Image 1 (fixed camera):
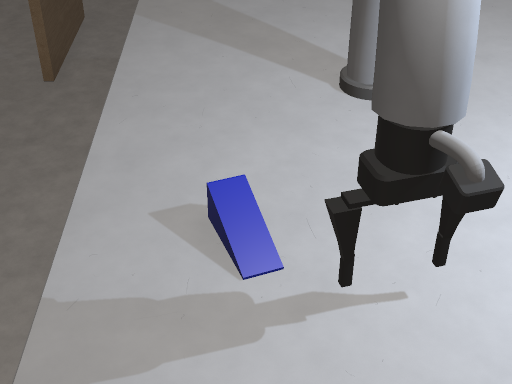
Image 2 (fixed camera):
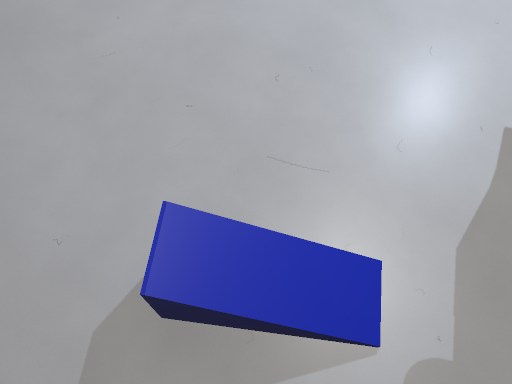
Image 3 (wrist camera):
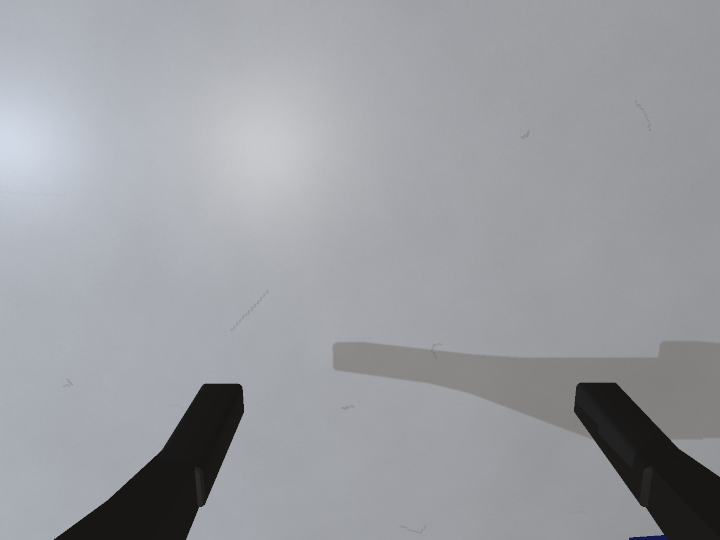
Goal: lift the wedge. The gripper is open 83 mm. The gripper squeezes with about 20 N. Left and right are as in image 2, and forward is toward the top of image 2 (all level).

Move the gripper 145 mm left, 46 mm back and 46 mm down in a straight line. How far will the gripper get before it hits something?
About 97 mm
